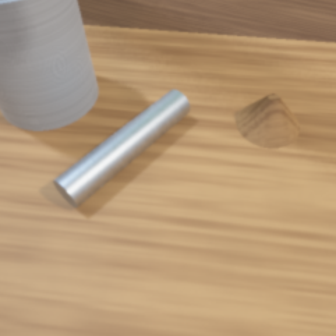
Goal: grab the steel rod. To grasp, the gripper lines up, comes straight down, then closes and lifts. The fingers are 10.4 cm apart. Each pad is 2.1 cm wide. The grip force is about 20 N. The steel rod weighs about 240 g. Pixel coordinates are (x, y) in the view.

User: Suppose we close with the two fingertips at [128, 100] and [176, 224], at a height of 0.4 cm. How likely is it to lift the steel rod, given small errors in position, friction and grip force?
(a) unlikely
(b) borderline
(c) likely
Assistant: c
